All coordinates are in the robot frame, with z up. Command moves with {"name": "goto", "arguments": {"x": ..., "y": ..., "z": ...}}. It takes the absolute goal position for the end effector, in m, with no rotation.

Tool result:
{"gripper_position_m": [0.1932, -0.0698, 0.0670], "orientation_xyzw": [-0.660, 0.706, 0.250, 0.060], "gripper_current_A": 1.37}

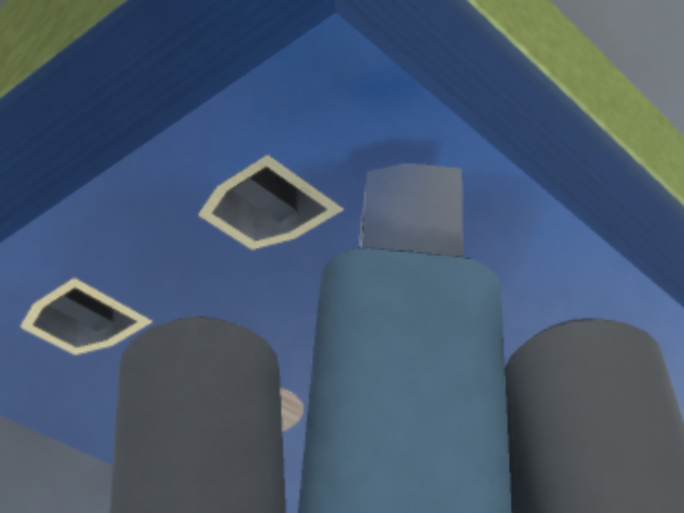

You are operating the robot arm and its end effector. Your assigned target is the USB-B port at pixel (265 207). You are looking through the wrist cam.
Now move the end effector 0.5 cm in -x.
{"name": "goto", "arguments": {"x": 0.1882, "y": -0.0698, "z": 0.0670}}
